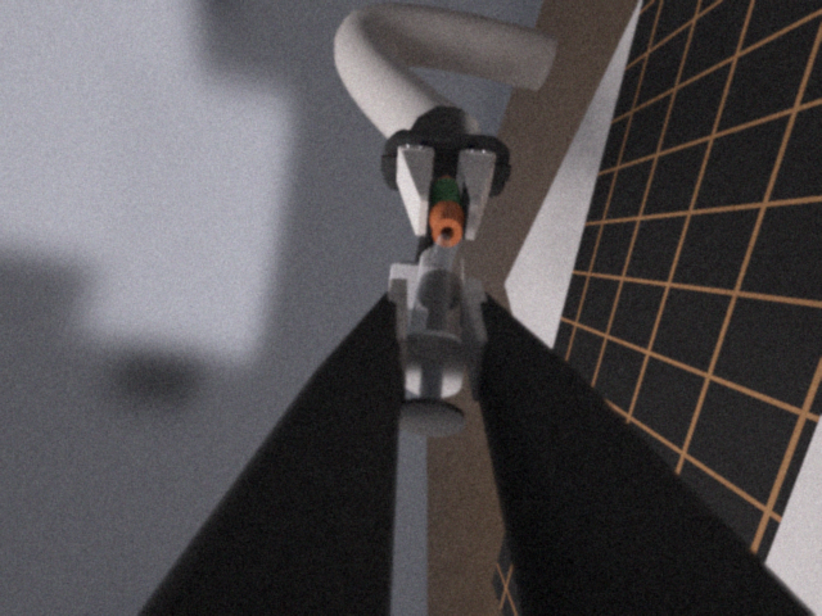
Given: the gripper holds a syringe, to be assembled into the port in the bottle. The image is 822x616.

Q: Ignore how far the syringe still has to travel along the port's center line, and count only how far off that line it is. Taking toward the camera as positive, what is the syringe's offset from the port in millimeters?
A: 2 mm
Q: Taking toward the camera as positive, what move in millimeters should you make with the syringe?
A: -2 mm
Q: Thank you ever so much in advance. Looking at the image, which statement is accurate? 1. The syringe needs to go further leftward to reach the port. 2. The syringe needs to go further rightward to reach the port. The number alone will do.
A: 2
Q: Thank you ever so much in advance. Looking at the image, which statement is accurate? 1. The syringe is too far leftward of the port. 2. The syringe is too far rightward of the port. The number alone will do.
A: 1
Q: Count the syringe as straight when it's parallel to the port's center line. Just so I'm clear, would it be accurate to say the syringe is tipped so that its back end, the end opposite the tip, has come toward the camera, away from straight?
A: No
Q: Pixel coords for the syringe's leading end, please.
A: [444, 238]
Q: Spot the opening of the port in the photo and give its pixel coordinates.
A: [447, 233]
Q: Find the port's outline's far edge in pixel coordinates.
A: [447, 240]
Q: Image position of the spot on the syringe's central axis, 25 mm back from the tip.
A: [439, 285]
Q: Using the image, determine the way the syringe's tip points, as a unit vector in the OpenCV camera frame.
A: [0.11, -0.74, 0.66]
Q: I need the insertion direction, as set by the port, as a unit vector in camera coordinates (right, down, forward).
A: [0.07, -0.50, 0.86]
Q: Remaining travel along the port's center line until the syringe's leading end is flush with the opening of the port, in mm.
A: 12 mm
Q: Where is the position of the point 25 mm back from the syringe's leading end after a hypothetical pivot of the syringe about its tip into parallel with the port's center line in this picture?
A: [444, 265]
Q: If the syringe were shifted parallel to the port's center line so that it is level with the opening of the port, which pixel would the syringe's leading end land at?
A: [443, 228]
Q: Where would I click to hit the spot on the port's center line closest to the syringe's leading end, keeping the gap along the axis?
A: [447, 243]
